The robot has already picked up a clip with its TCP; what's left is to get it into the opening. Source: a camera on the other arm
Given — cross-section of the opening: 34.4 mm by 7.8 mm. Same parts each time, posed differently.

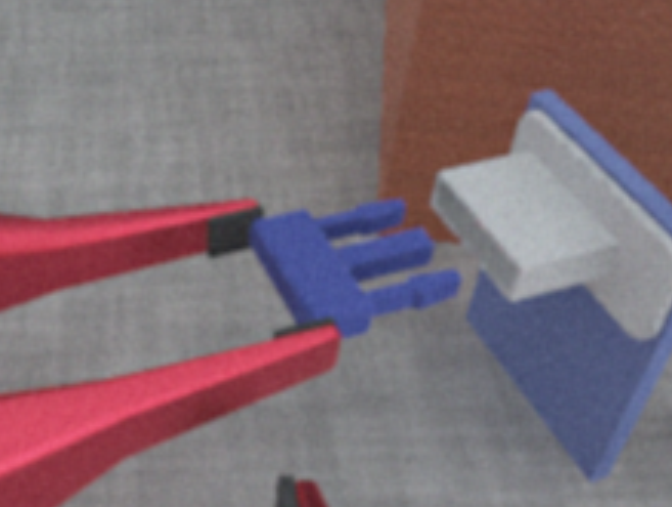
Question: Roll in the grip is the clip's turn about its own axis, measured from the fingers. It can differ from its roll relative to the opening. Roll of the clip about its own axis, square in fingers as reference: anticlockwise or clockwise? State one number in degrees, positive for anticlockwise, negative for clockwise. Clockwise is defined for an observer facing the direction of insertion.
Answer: 0
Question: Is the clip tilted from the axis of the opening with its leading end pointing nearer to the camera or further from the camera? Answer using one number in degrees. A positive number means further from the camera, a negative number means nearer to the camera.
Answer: 0
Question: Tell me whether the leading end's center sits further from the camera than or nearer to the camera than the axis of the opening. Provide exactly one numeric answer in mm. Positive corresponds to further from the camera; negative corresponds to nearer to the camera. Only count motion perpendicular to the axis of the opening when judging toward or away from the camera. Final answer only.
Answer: 0.0

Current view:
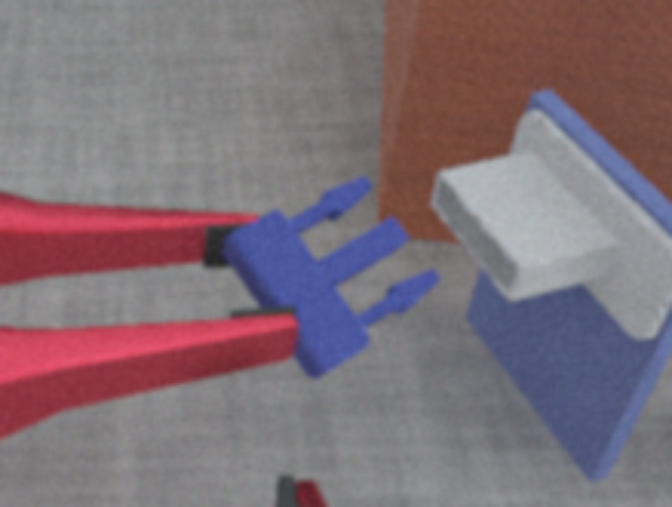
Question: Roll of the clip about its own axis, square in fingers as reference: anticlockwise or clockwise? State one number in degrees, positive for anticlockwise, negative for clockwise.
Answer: -29
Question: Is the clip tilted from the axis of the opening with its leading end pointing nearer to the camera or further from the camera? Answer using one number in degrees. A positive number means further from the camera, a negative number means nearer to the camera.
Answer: 8
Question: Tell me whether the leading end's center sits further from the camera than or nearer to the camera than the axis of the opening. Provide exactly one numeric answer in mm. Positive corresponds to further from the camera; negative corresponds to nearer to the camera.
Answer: -3.5
